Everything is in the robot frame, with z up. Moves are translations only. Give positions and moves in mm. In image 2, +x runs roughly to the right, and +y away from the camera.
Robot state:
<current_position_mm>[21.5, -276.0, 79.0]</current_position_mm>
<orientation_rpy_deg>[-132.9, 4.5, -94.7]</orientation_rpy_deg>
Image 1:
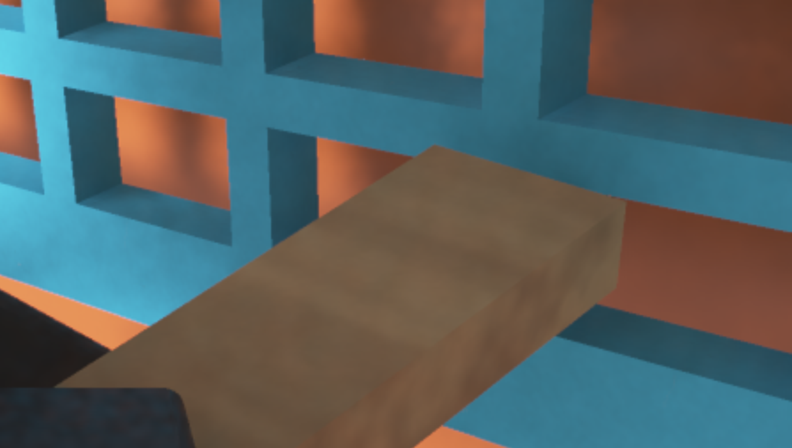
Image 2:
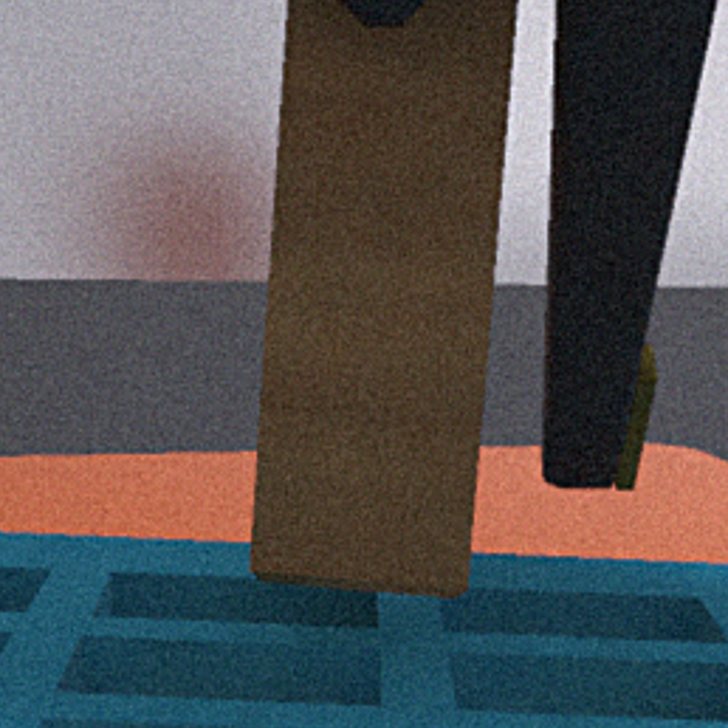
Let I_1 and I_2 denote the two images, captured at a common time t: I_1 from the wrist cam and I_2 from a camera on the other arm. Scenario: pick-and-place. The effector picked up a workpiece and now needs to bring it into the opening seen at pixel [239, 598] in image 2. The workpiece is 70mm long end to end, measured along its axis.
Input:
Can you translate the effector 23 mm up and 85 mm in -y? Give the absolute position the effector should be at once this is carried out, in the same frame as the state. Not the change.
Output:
[21.5, -361.0, 102.0]
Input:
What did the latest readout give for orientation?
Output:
[-132.9, 4.5, -94.7]
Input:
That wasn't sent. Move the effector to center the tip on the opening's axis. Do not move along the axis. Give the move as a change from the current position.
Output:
[-9.6, 5.6, 0.0]
